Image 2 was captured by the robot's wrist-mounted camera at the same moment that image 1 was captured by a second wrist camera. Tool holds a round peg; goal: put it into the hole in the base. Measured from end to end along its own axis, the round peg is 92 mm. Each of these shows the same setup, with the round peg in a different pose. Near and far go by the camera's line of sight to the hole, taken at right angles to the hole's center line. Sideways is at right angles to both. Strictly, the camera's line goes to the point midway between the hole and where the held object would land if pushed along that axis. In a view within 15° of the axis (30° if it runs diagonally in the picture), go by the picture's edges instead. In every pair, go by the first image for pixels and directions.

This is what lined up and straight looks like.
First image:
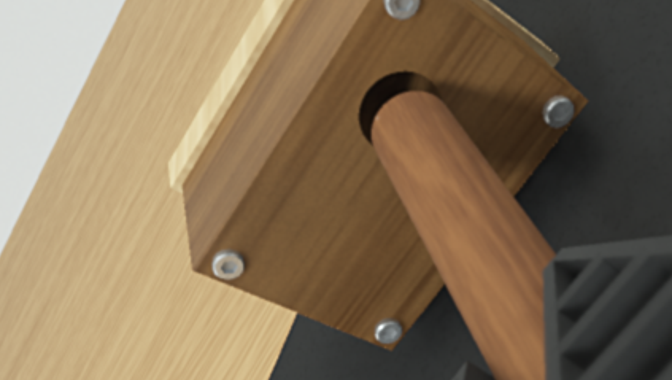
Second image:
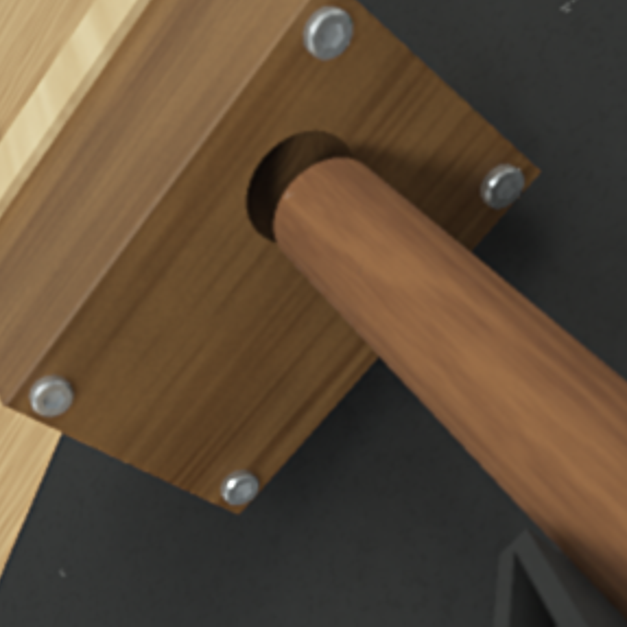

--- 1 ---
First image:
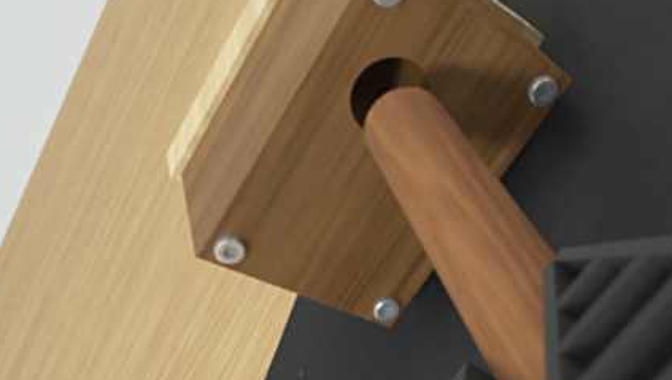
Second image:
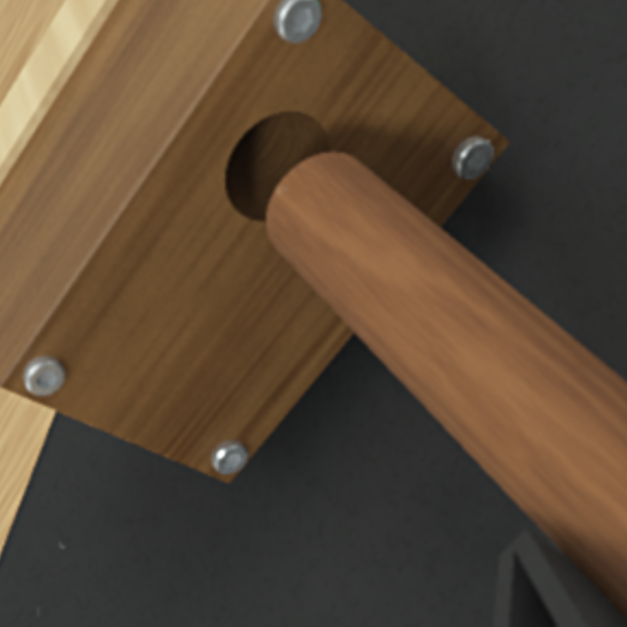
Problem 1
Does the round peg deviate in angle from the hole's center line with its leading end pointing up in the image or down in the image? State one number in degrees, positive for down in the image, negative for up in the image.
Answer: 0.0
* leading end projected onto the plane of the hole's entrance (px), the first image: (382, 93)

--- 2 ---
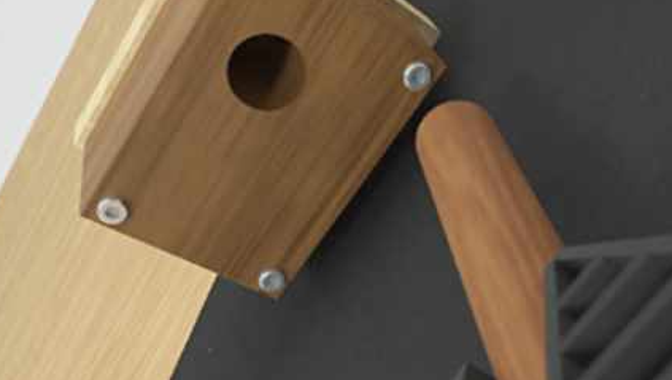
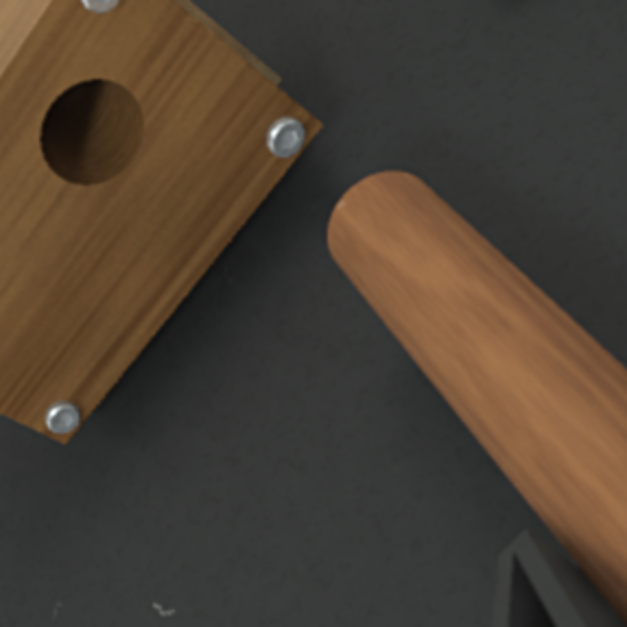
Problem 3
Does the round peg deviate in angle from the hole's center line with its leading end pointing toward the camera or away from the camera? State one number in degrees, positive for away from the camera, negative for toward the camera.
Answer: 5.3
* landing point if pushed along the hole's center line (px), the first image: (406, 68)

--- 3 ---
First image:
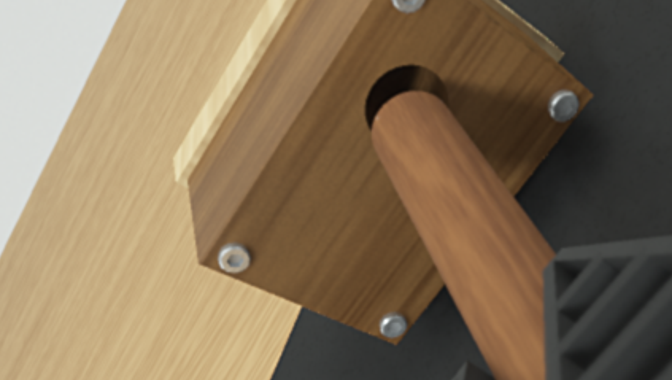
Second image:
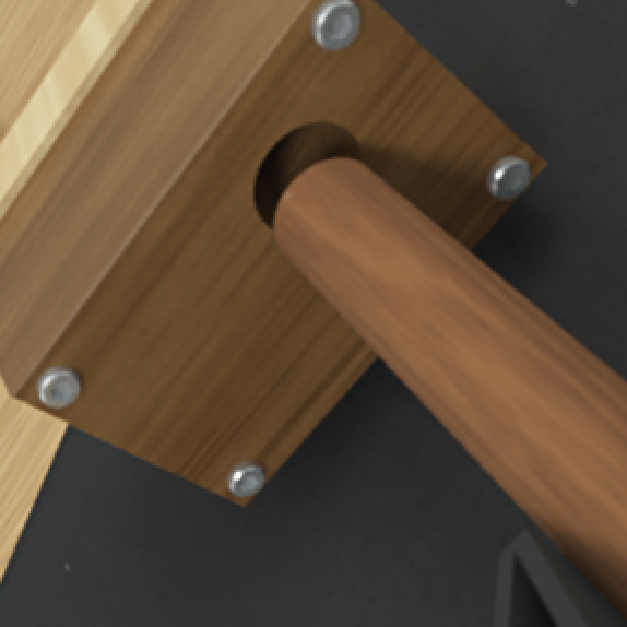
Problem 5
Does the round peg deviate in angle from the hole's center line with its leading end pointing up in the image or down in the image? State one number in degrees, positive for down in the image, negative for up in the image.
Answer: 0.0
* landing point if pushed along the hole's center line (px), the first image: (400, 112)

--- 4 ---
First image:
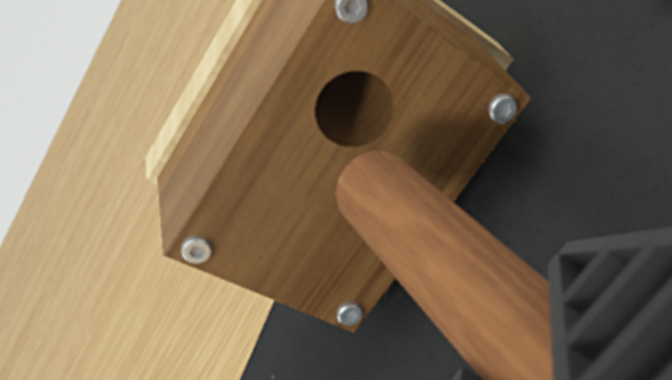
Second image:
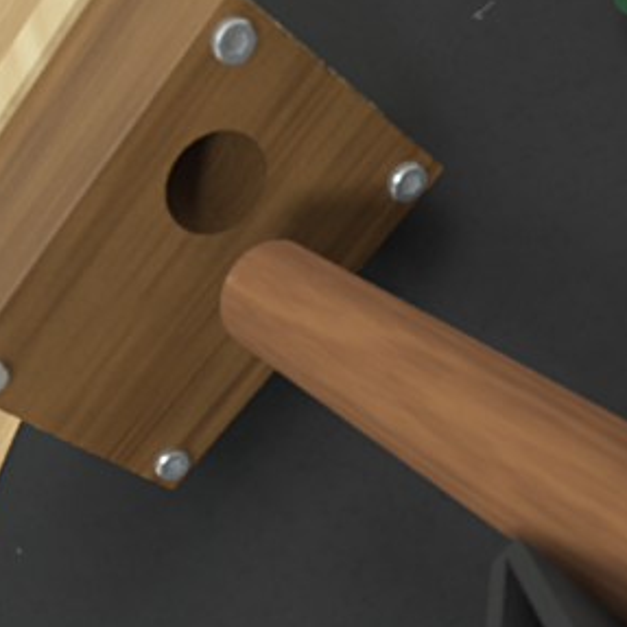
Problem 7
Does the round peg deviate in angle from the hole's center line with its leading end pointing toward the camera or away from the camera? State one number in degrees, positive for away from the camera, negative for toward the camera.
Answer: 5.7
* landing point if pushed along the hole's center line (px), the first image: (347, 136)

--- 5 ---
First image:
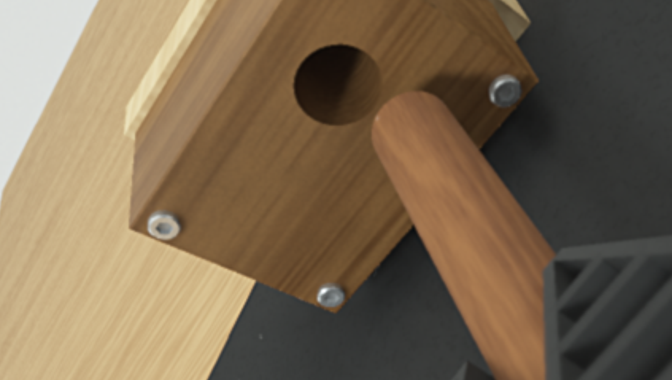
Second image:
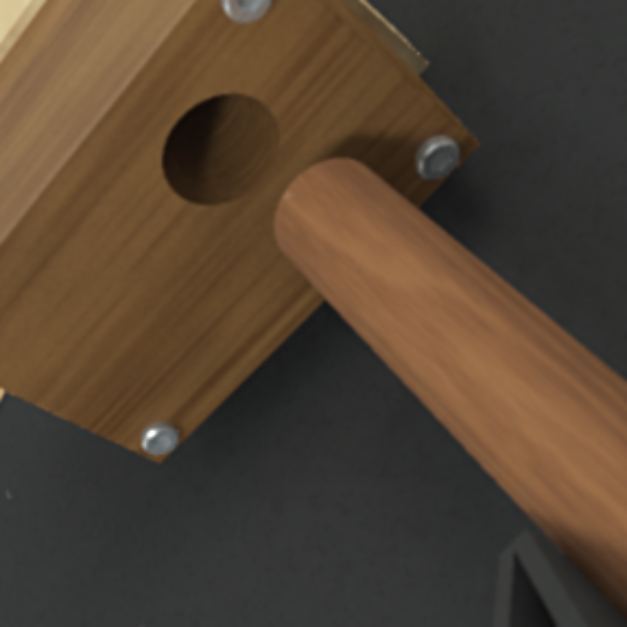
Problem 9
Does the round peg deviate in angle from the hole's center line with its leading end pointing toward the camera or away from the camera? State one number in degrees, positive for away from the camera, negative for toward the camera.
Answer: 5.3
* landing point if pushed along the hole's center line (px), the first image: (400, 101)
